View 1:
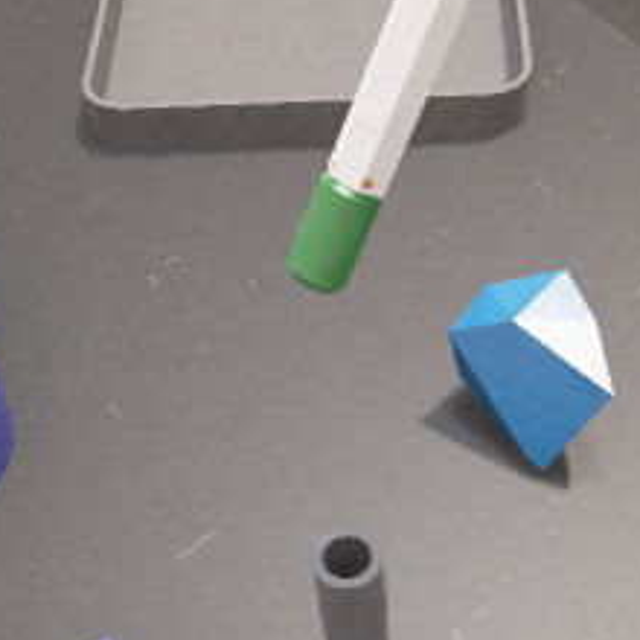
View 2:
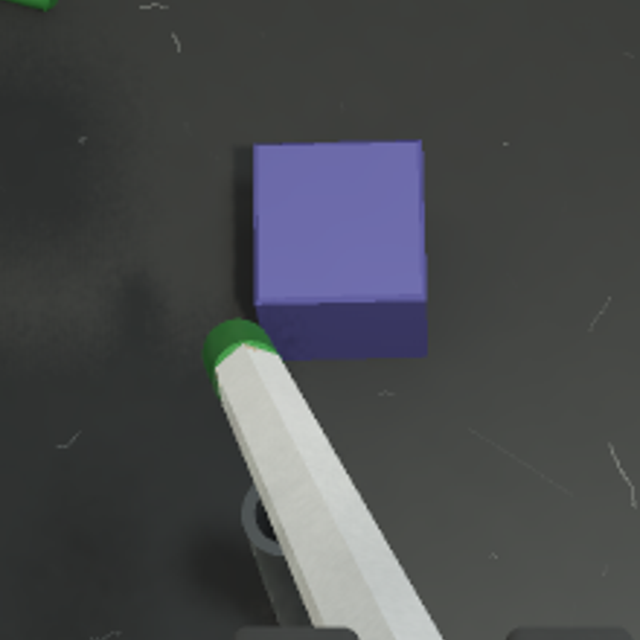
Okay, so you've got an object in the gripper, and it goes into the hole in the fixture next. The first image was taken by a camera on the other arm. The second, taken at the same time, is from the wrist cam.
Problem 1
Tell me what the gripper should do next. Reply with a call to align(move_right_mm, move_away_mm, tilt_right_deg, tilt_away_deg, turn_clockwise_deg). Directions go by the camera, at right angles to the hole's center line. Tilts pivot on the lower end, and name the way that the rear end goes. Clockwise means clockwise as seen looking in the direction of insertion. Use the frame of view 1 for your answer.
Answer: align(0.0, 0.5, -29, -21, 0)
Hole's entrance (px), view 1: [347, 557]
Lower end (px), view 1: [313, 281]
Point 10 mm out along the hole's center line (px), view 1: [343, 526]
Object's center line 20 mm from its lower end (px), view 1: [376, 132]
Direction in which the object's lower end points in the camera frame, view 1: [-0.41, 0.75, 0.53]
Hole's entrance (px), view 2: [285, 513]
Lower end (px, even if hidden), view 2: [236, 352]
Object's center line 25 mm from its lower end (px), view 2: [262, 405]
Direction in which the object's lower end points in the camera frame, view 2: [-0.20, -0.39, 0.90]
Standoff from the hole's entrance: 67.1 mm
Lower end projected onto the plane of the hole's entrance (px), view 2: [282, 512]
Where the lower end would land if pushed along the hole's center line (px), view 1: [347, 559]
